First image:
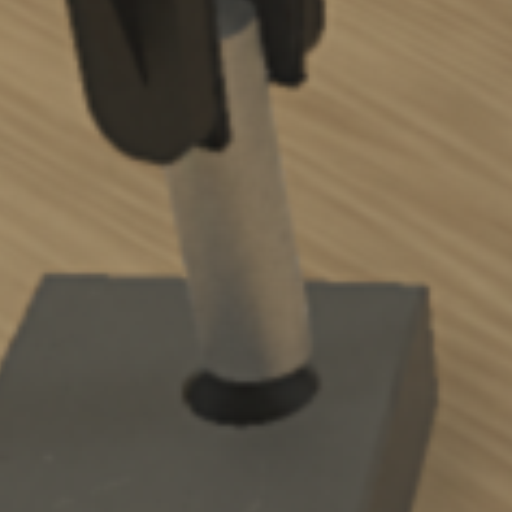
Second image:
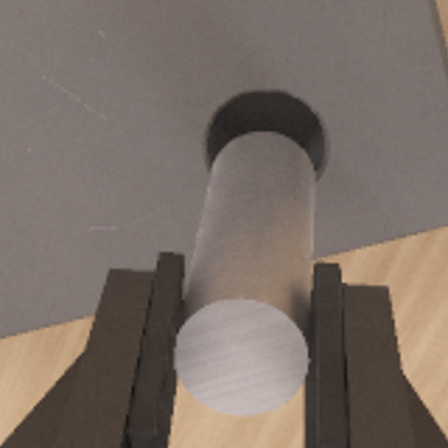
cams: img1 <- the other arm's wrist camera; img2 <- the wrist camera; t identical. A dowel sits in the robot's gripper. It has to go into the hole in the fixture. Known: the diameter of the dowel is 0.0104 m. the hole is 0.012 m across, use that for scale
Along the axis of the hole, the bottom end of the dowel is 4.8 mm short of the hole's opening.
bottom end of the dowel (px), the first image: [258, 350]
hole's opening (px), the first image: [250, 386]
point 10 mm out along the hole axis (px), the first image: [238, 300]
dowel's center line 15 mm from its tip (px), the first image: [232, 216]
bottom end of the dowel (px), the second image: [262, 180]
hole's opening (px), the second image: [265, 148]
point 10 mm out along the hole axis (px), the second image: [262, 189]
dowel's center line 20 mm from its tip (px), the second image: [251, 269]
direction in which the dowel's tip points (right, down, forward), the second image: [0.13, -0.48, 0.87]
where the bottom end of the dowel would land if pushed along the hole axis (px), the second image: [264, 161]
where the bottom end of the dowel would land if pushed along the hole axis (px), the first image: [263, 390]

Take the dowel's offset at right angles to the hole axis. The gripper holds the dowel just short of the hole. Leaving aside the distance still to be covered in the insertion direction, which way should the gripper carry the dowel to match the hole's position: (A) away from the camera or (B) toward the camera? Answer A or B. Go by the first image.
A

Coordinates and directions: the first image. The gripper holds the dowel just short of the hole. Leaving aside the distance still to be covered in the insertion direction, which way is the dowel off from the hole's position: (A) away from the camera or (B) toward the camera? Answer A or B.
B

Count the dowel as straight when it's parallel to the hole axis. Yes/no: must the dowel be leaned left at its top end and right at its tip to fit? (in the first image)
no

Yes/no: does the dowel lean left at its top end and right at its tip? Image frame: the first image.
yes
